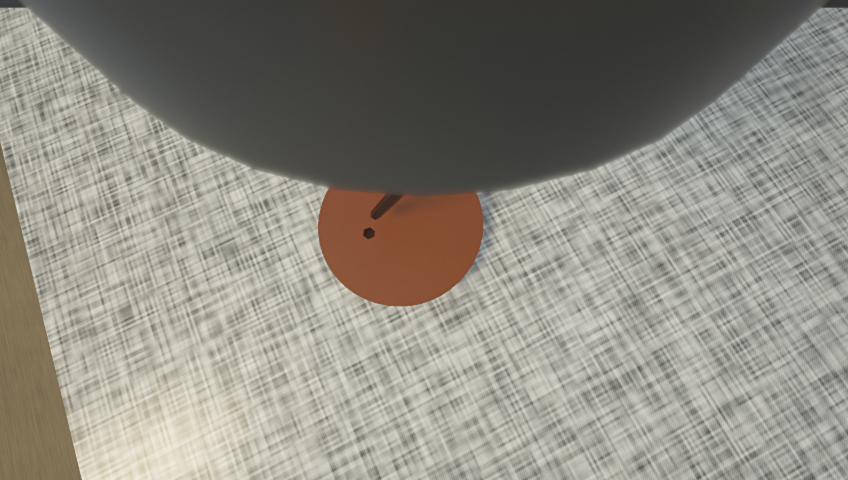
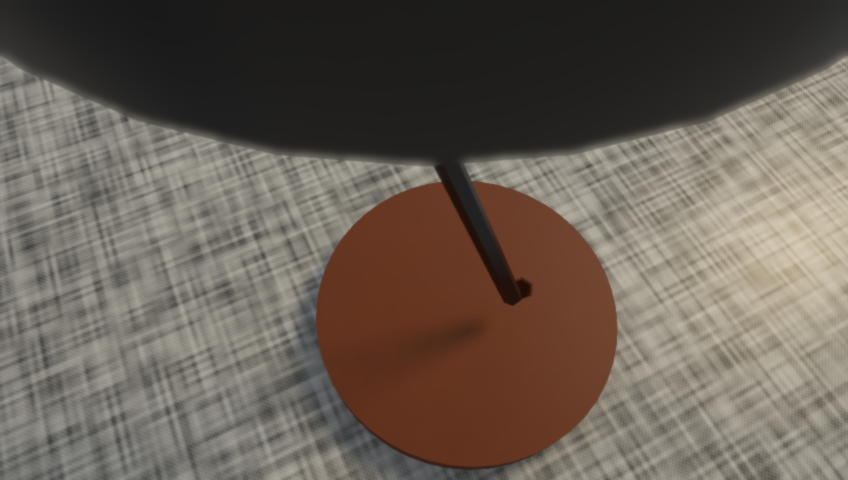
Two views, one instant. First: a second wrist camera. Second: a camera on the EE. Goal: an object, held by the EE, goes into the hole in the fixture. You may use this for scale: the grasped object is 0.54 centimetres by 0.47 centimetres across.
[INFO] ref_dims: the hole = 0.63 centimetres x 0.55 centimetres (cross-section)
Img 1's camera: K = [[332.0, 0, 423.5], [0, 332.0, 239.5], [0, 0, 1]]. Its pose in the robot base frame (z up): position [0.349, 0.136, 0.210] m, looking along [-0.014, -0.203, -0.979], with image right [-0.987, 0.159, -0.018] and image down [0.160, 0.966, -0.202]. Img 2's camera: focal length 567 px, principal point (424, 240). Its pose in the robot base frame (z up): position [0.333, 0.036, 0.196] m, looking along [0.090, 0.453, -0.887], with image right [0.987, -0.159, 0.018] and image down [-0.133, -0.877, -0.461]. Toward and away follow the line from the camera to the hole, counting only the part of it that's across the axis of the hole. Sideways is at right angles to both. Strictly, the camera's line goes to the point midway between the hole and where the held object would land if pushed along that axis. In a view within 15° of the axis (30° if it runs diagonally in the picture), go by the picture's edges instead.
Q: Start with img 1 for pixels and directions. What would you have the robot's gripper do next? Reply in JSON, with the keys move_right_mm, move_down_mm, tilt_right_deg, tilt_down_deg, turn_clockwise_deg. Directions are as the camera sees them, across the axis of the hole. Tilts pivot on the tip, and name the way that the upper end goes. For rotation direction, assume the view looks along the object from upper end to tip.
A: {"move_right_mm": -4.6, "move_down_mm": 6.7, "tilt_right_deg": -20, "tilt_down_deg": -4, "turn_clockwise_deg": 8}
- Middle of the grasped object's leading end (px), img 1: (375, 214)
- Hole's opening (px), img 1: (369, 232)
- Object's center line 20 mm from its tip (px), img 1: (383, 205)
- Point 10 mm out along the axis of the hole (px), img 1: (365, 228)
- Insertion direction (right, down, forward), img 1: [0.02, 0.20, 0.98]
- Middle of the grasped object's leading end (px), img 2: (512, 297)
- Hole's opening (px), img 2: (521, 288)
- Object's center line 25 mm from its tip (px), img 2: (491, 253)
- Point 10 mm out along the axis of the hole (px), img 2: (527, 274)
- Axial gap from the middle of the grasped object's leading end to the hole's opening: 10 mm
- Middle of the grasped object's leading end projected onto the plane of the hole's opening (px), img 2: (506, 310)
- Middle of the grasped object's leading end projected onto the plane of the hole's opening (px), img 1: (378, 220)
